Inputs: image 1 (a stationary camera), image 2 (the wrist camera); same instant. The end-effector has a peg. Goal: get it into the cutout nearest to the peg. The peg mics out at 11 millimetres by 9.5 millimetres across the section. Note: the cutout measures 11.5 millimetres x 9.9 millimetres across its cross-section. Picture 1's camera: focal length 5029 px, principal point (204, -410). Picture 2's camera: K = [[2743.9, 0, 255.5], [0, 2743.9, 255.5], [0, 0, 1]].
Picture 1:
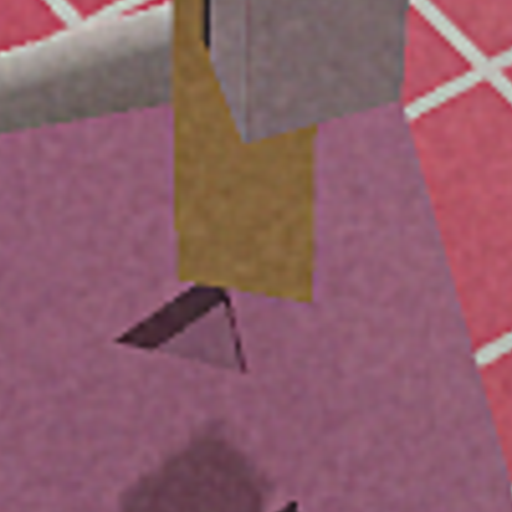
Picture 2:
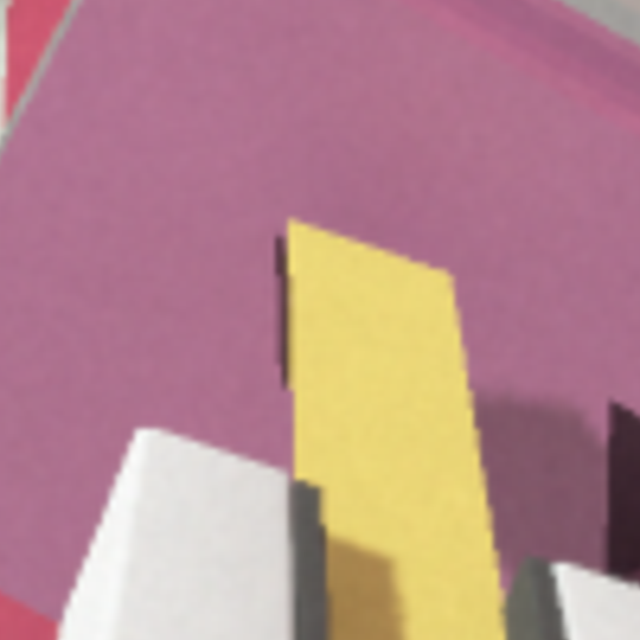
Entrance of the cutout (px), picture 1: (193, 326)
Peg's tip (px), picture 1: (252, 259)
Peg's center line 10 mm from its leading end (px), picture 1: (252, 191)
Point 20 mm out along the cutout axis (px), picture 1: (176, 159)
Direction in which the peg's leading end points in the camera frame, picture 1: [0.01, 0.63, 0.77]
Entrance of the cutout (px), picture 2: (327, 314)
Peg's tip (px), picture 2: (351, 288)
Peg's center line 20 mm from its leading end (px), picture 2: (362, 431)
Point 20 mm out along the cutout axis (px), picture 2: (282, 437)
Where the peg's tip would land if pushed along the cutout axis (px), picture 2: (364, 251)
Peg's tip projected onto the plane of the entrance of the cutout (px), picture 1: (257, 314)
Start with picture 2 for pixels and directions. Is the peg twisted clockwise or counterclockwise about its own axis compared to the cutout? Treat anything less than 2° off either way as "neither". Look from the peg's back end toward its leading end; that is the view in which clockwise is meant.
Counterclockwise
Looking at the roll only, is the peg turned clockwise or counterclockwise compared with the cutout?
Counterclockwise
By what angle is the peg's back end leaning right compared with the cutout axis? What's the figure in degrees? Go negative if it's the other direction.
10
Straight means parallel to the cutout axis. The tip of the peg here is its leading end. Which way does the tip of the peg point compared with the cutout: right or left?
Left
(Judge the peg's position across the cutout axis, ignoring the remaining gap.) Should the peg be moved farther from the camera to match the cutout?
Yes
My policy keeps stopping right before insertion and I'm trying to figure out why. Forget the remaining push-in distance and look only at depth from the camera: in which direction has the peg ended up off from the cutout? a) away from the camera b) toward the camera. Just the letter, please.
b
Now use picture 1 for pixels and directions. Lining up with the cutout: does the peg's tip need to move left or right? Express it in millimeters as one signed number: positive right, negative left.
-5.2
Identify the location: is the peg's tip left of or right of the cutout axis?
Right
